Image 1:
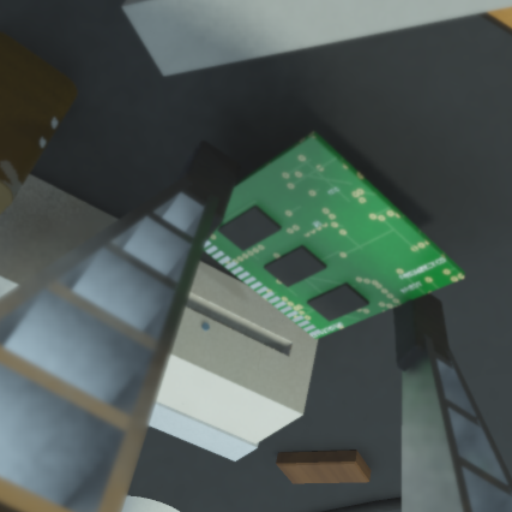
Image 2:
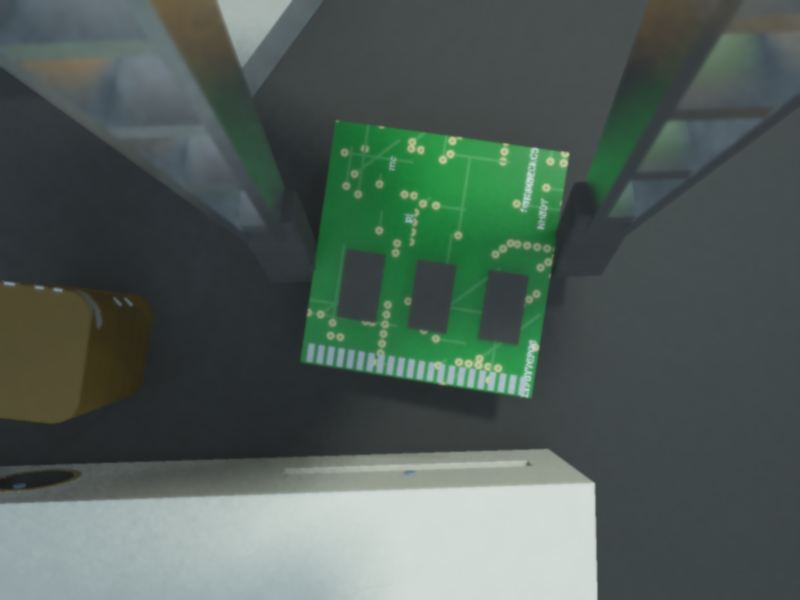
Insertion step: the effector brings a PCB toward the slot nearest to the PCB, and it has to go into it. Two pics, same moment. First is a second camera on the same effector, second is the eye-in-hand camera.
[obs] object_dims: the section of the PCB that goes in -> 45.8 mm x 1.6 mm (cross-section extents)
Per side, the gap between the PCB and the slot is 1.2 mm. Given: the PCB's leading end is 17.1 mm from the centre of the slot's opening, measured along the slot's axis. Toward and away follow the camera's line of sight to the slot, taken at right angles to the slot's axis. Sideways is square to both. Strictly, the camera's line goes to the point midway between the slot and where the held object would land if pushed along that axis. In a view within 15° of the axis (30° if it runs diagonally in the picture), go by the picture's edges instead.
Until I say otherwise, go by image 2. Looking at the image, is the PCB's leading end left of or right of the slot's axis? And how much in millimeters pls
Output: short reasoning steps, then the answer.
Leading end at [414, 379], slot at [408, 467]
Gap along the axis ≈ 17.1 mm
Pushed straight in, it lands at [416, 466]
Its miss has a component of 8.0 px right
Scale that way ≈ 5.08 px/mm
Offset = 8.0 / 5.08 = 1.6 mm
Answer: Right, 1.6 mm
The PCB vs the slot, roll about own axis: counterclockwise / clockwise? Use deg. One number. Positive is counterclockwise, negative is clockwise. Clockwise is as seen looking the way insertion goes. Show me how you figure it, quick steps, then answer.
Across its leading end, its midline runs from [302, 362] to [528, 397]
Matched to the slot, that would run from [301, 363] to [526, 395]
So it's rolled about 6° clockwise
Answer: -6
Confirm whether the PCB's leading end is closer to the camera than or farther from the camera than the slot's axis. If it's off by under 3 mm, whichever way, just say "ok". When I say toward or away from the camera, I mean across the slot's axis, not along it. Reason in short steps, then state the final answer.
Image 2: leading end at [414, 379], slot at [408, 467]
Image 1: leading end at [248, 283], slot at [210, 310]
Let g be the gap along the axis, d the offset away from image 2's camera, and s the offset to the right in image 2
s ≈ 1.6 mm
In image 2 it looks 16.7 mm out along the axis: 0.97 g + 0.24 d = 16.7
In image 1 it looks 10.8 mm out along the axis: 0.59 g + 0.75 d + 0.29 s = 10.8
Solving: g = 17.1 mm, d = 0.3 mm
Answer: ok
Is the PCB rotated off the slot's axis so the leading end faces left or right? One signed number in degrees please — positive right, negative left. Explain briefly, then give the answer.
Leading end at [414, 379]
30 mm back along its center line: [437, 229]
If it were straight, that would be at [412, 228]
The difference has a component of 25.4 px right
At about 5.07 px/mm, that's 25.4 / 5.07 = 5.0 mm
Its rear end leans asin(5.0 / 30) = 10° that way, so its leading end points left
Answer: -10
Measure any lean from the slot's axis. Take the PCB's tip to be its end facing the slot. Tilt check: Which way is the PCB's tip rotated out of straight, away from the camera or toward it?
The tip is rotated 2° away from the camera.
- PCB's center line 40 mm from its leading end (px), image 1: [365, 222]
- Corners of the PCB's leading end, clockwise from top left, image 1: [178, 223], [315, 333], [314, 338], [175, 228]
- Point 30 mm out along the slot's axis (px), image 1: [270, 256]
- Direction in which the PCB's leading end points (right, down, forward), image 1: [-0.70, 0.39, 0.60]
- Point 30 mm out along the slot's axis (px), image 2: [405, 314]
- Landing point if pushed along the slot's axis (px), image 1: [216, 312]
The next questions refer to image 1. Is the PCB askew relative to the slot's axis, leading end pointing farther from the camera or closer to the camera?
Closer
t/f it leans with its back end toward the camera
false
